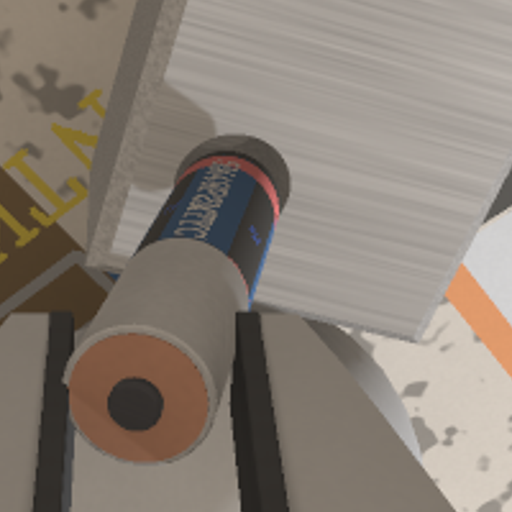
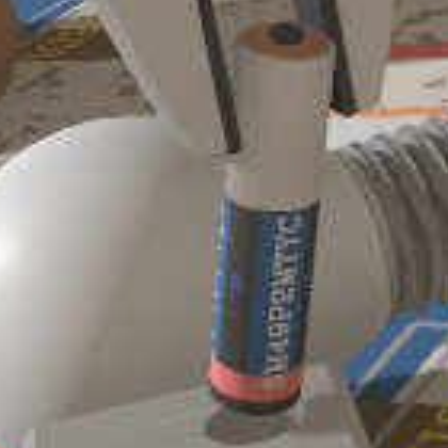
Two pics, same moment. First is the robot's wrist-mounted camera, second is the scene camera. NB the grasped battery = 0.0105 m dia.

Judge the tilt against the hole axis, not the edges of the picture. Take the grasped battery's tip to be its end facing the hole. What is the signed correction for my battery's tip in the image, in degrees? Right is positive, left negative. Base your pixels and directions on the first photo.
-10°
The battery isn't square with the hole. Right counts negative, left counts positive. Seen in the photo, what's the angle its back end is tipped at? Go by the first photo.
10°
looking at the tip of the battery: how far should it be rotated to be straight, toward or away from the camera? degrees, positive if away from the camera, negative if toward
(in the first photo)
-13°
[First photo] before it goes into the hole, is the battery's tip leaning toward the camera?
no
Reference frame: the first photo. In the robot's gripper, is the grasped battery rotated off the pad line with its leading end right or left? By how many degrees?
12 deg right
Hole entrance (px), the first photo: (231,188)
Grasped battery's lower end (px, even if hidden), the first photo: (227,202)
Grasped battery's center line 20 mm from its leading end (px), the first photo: (195,273)
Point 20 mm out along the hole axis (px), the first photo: (247,297)
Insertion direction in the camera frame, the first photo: [0.00, -0.63, 0.78]
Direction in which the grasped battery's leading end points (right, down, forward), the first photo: [0.21, -0.45, 0.87]
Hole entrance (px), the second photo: (254,419)
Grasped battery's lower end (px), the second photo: (254,393)
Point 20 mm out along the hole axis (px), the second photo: (219,262)
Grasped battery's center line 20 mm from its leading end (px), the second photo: (268,240)
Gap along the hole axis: 3.2 mm
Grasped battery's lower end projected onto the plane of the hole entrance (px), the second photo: (260,417)
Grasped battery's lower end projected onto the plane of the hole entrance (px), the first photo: (225,186)
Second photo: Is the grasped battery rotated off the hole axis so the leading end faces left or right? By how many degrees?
15 deg left
